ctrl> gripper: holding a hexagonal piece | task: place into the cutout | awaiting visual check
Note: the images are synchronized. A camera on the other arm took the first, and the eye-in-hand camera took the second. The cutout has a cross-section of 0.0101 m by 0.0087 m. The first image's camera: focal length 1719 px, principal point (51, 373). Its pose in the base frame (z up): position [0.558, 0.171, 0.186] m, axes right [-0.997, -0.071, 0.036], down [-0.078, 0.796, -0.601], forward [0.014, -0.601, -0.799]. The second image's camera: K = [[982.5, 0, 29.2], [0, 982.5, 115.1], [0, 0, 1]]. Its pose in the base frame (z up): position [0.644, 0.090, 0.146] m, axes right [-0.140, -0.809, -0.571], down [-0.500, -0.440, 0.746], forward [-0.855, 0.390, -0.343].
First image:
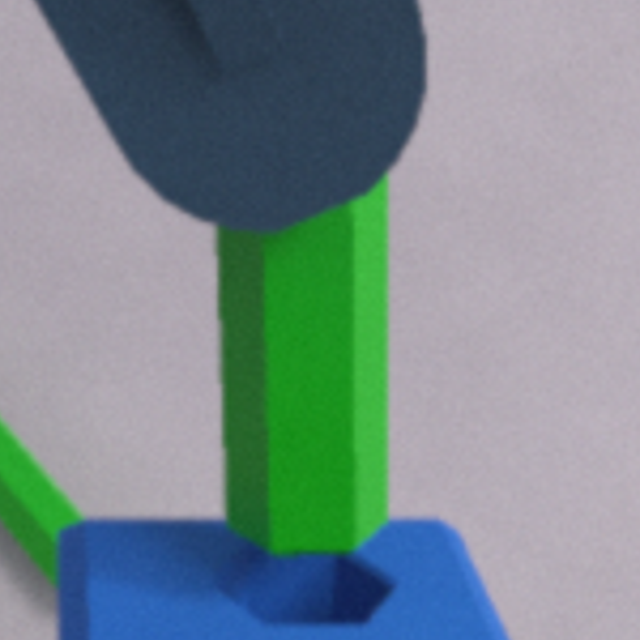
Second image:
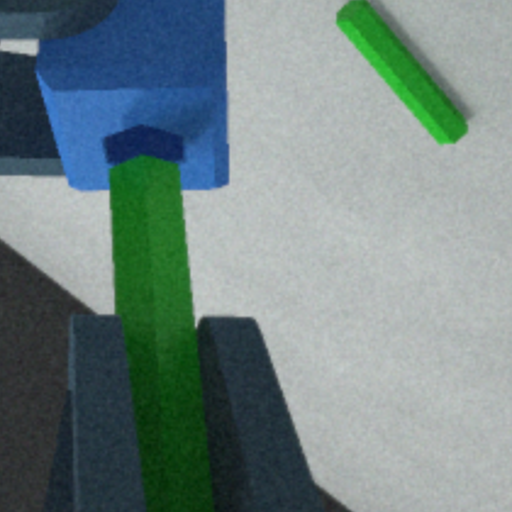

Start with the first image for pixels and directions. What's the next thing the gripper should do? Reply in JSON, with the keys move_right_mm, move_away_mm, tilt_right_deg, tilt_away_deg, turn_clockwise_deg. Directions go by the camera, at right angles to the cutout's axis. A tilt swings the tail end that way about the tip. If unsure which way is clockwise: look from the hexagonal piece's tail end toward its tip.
{"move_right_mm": 0.0, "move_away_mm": 0.0, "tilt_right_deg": 4, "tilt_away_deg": -4, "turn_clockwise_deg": -3}
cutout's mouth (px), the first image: (303, 581)
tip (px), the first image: (307, 530)
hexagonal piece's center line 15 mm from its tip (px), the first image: (302, 266)
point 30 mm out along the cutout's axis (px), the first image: (337, 46)
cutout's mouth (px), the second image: (144, 150)
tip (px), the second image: (144, 174)
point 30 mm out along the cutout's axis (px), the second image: (137, 412)
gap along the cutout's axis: 3 mm
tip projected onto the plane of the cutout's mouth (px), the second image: (144, 150)
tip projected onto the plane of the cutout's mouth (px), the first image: (304, 581)
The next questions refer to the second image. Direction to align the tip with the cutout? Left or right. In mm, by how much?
0 mm
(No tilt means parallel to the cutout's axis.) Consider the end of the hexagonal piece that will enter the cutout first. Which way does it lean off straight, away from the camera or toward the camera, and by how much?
Away from the camera, 4°
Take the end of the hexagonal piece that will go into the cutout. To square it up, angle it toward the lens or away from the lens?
Toward the lens
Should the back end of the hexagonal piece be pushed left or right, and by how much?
Left, 5°
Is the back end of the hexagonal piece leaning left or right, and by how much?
Right, 5°
